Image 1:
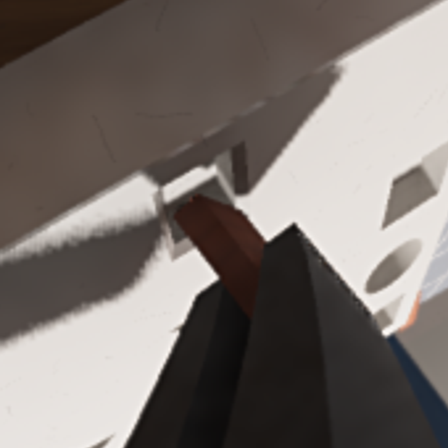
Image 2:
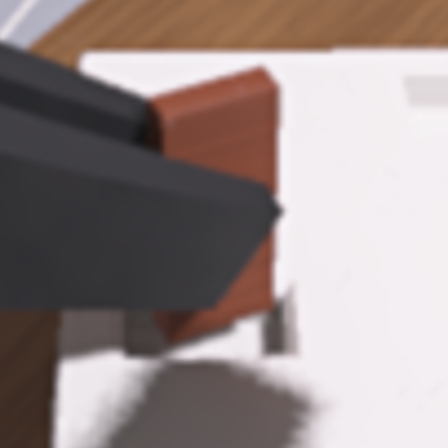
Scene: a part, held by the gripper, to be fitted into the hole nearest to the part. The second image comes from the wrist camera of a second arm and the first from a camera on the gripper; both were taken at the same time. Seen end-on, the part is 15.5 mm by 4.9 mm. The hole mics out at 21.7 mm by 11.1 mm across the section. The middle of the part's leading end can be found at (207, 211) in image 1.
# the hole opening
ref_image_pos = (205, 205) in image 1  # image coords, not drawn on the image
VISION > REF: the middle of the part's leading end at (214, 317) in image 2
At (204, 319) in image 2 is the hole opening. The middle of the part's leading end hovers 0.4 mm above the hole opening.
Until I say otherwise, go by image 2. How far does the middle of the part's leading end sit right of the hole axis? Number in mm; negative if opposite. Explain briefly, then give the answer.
Tip at (214, 317), hole at (204, 319)
Gap along the axis ≈ 0.4 mm
Pushed straight in, it lands at (214, 319)
Its miss has a component of 9.9 px right
Scale that way ≈ 7.5 px/mm
Offset = 9.9 / 7.5 = 1.3 mm
So: 1.3
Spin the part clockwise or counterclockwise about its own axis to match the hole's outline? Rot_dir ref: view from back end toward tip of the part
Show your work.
Across its tip, its midline runs from (161, 335) to (265, 299)
Matched to the hole, that would run from (156, 318) to (272, 316)
So it's rolled about 25° counterclockwise
So: clockwise
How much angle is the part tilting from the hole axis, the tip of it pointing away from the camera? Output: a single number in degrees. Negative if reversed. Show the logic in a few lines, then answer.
Tip at (214, 317)
30 mm back along its center line: (214, 138)
If it were straight, that would be at (215, 147)
The difference has a component of 8.8 px farther from the camera
At about 5.44 px/mm, that's 8.8 / 5.44 = 1.6 mm
Its back end leans asin(1.6 / 30) = 3° that way, so its tip points closer to the camera
So: -3
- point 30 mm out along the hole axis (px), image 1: (326, 379)
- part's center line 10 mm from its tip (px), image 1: (248, 264)
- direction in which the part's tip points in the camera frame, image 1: [-0.58, -0.69, 0.43]
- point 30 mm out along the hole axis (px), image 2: (204, 149)
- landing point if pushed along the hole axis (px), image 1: (206, 209)
